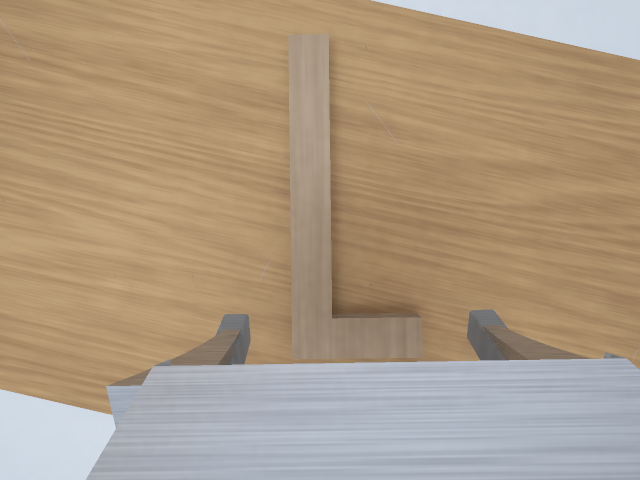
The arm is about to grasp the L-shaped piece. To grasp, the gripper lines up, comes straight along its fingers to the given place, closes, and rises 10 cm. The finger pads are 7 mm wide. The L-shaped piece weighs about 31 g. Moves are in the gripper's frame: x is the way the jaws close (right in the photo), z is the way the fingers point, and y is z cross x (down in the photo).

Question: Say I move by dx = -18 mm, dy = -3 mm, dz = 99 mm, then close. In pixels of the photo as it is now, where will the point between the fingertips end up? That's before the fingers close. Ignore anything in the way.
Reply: [306, 218]

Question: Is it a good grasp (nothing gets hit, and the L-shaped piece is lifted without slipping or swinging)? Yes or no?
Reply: Yes
